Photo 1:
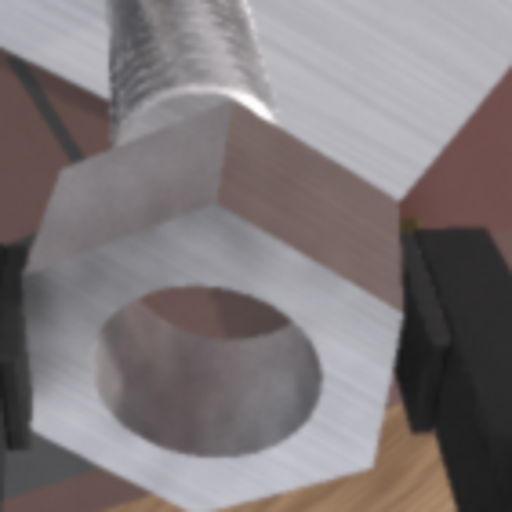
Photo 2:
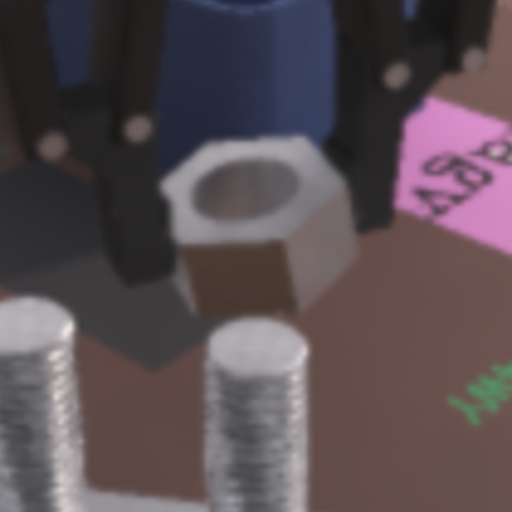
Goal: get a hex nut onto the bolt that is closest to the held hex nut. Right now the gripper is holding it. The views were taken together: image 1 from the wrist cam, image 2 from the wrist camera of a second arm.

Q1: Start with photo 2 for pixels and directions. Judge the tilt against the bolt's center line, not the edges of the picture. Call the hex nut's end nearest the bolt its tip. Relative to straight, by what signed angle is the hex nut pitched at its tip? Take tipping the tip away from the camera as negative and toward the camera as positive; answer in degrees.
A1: -4°
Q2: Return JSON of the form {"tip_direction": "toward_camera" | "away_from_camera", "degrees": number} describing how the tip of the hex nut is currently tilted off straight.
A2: {"tip_direction": "away_from_camera", "degrees": 4}
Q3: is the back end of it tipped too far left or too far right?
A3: left
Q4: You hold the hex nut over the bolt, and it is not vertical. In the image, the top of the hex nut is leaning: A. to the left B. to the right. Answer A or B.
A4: A
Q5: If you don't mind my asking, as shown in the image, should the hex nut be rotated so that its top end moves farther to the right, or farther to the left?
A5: Its top end should move 9° farther to the right.
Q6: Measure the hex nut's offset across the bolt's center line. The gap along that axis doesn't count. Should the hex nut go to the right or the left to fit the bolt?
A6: It should go to the left.
